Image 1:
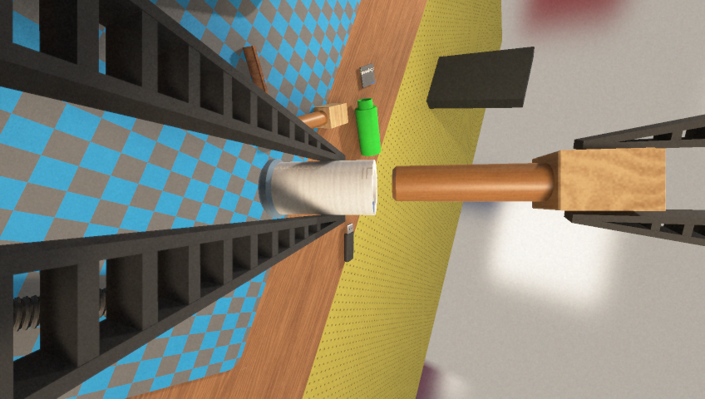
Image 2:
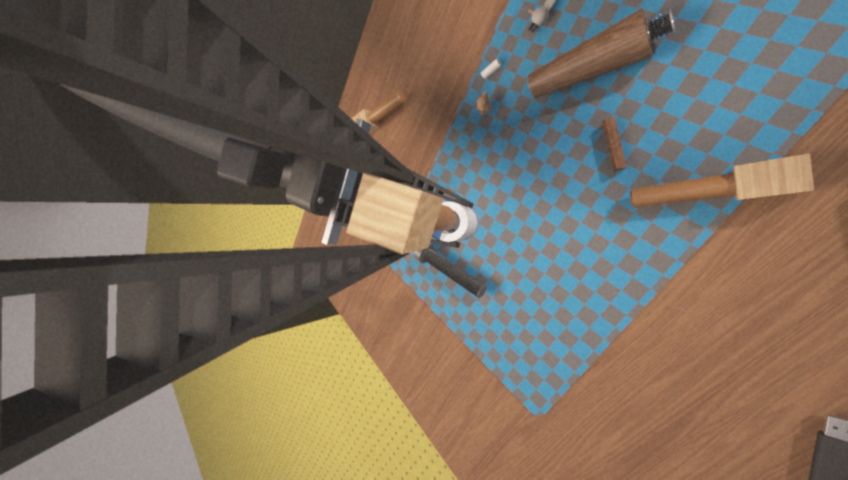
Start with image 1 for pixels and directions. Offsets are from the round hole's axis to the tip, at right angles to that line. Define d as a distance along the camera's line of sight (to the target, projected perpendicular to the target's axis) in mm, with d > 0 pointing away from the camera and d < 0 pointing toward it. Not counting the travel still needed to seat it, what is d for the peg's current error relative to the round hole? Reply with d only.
-1.2

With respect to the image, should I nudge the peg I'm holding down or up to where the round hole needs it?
down
